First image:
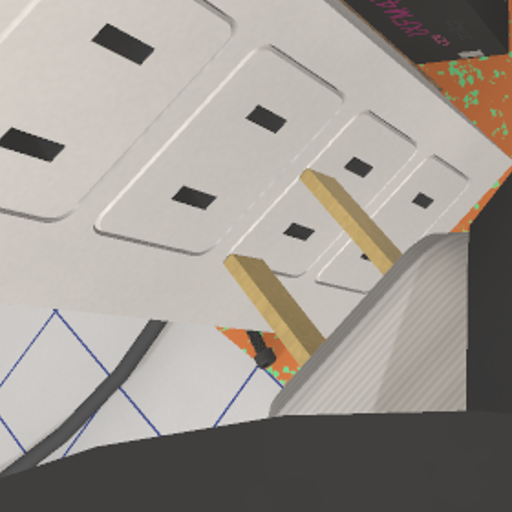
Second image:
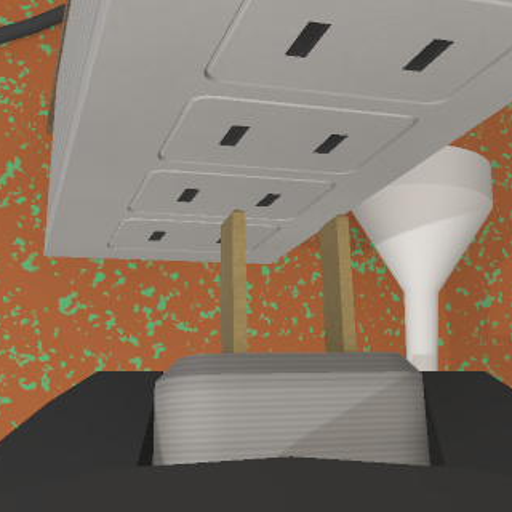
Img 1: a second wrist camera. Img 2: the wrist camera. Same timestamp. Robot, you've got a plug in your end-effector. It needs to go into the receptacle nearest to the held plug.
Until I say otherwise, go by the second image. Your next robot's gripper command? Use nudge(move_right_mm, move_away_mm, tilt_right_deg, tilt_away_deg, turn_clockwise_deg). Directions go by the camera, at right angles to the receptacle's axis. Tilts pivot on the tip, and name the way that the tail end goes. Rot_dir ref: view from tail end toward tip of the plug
nudge(0.2, -0.2, 0, 0, 2)
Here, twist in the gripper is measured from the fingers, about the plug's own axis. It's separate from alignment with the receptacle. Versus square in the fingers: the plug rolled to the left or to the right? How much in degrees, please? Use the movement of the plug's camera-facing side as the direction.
17.0° right
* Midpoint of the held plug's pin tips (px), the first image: (278, 217)
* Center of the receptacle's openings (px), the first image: (230, 158)
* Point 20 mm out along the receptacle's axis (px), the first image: (330, 279)
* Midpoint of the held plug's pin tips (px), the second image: (283, 218)
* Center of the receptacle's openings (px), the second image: (282, 140)
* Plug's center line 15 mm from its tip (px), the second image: (288, 346)
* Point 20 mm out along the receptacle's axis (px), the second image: (288, 301)
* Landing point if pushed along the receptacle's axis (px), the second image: (281, 140)
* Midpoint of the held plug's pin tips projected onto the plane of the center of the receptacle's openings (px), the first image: (231, 160)
